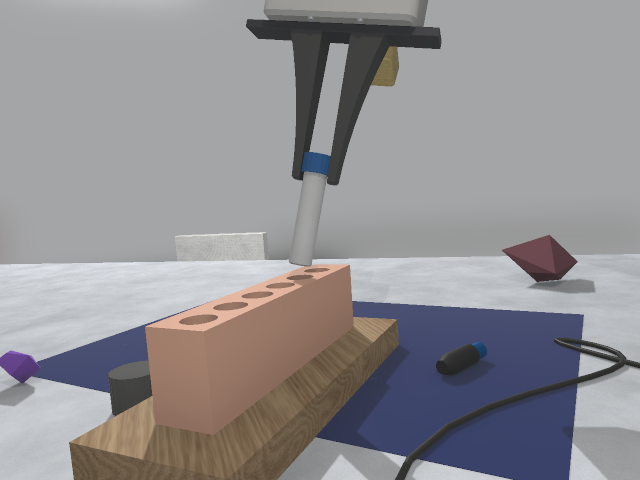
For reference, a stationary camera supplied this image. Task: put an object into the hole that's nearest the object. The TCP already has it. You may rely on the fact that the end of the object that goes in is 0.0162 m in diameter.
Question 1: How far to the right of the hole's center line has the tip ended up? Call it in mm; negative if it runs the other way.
1
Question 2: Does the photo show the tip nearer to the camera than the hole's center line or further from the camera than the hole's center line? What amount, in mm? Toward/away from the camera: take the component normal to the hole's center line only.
Unclear from this view: somewhere between 17 mm nearer and 0 mm. A closer look or another angle would help.
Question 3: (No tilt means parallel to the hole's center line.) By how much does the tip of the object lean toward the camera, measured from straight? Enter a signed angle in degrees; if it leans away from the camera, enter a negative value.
4°
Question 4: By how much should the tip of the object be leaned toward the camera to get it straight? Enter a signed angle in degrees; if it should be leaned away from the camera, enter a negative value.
-4°
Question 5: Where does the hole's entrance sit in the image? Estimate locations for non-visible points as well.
x=299, y=277
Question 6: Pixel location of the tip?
x=299, y=264
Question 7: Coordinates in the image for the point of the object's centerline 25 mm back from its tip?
x=306, y=229
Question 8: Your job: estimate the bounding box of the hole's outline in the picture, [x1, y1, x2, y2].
[286, 274, 313, 280]
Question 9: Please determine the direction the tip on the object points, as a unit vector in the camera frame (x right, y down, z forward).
[-0.17, 0.98, 0.02]
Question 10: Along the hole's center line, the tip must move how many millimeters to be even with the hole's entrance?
9 mm
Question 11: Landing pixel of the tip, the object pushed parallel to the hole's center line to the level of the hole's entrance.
x=300, y=277
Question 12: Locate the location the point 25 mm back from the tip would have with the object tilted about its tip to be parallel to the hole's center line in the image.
x=297, y=228
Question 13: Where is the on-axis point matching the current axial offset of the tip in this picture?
x=298, y=264
